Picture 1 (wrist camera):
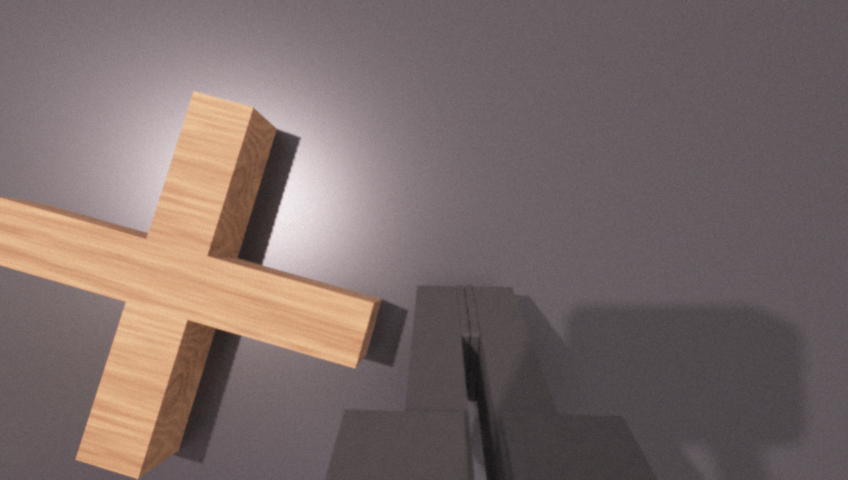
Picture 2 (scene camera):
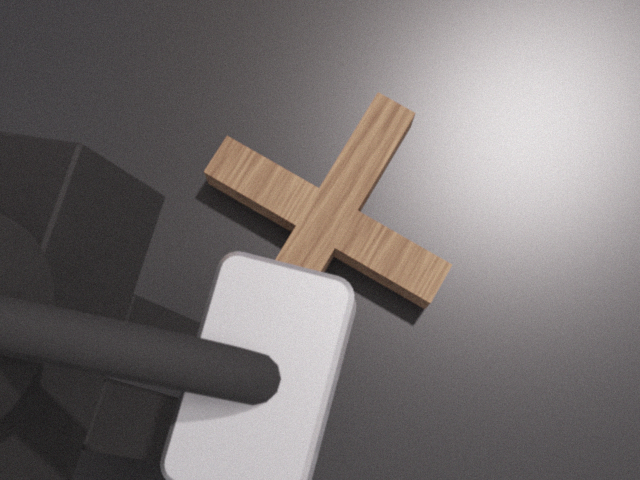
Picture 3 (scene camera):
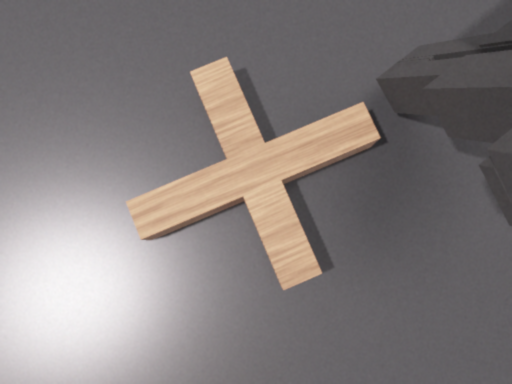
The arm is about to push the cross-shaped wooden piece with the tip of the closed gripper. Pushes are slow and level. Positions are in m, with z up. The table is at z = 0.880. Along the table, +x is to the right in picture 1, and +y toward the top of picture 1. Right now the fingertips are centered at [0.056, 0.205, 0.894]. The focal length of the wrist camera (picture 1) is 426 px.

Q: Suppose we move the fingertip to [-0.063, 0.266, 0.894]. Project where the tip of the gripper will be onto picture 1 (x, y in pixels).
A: [101, 126]

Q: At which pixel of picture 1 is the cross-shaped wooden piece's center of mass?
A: [185, 278]

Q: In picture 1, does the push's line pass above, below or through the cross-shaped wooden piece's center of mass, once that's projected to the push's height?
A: Above it

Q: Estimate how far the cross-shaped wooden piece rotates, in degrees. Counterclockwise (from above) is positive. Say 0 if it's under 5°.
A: 53

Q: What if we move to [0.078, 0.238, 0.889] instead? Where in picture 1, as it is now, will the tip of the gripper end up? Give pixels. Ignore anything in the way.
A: [531, 210]
